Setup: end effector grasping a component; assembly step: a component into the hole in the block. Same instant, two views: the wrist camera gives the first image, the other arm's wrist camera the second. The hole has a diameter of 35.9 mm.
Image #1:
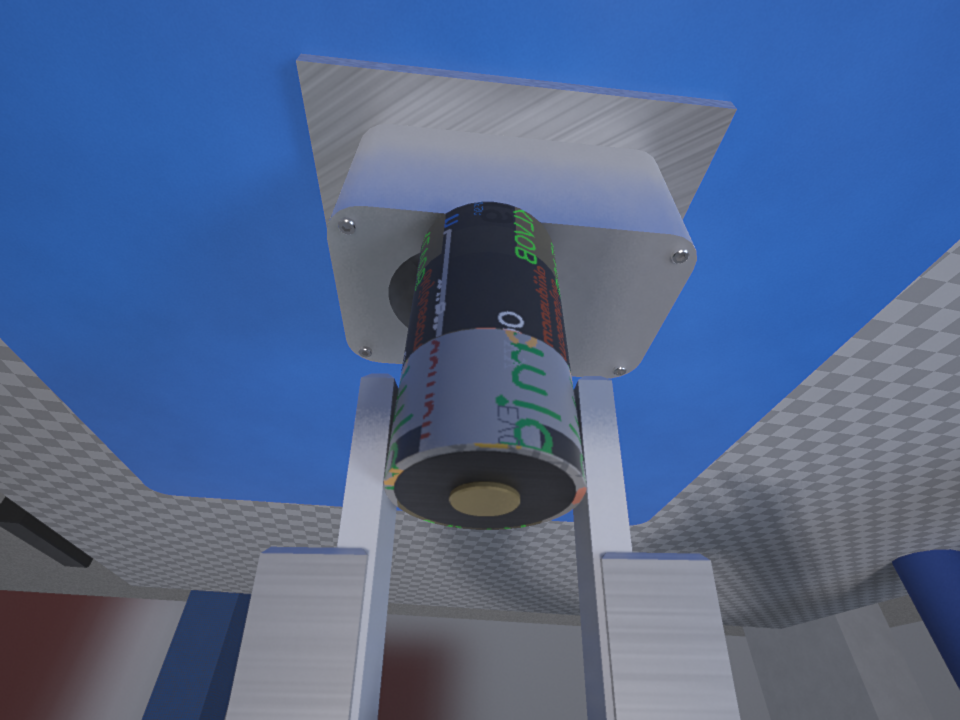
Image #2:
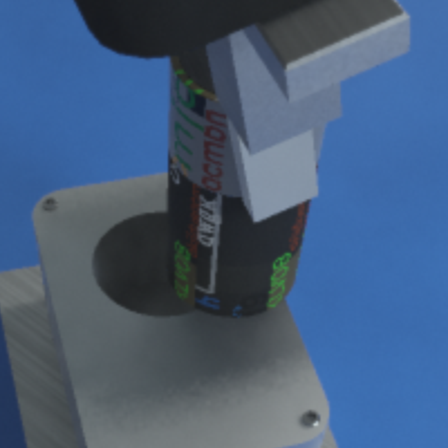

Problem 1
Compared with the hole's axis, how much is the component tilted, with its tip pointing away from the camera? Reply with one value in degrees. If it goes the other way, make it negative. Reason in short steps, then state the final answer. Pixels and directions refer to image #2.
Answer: If it were straight, the component would be seen about 43° from end-on
It's seen about 43° from end-on
Its tail end leans 43 - 43 = 0°
Answer: 0
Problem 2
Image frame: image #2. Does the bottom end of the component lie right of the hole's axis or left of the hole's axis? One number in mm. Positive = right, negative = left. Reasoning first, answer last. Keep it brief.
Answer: Tip at x=231, y=267, hole at x=162, y=262
Gap along the axis ≈ 1.8 mm
Pushed straight in, it lands at x=230, y=272
Its miss has a component of 69.1 px right
Scale that way ≈ 3.91 px/mm
Offset = 69.1 / 3.91 = 17.7 mm
Answer: +17.7
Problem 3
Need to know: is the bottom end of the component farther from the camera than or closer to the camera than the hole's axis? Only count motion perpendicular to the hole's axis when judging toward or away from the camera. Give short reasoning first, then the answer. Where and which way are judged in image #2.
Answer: Image #2: tip at x=231, y=267, hole at x=162, y=262
Image #1: tip at x=487, y=260, hole at x=453, y=300
Let g be the gap along the axis, d the offset away from image #2's camera, and s the offset to the right in image #2
s ≈ 17.7 mm
In image #2 it looks -1.2 mm out along the axis: 0.68 g + 0.73 d - 0.04 s = -1.2
In image #1 it looks 7.4 mm across the axis (right is positive): -0.96 d + 0.29 s = 7.4
Solving: g = 1.8 mm, d = -2.4 mm
Answer: closer
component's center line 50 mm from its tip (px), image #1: x=485, y=437
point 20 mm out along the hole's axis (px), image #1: x=449, y=356
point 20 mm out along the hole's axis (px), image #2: x=162, y=203
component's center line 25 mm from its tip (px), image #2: x=239, y=192
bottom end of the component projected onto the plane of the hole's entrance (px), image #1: x=487, y=255
